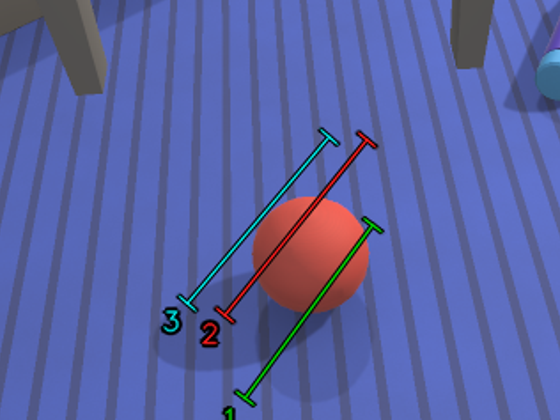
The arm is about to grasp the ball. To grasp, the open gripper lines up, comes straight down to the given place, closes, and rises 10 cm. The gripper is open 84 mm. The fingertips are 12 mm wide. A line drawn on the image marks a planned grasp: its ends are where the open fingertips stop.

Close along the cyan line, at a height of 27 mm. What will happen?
It slips out as the fingers close.
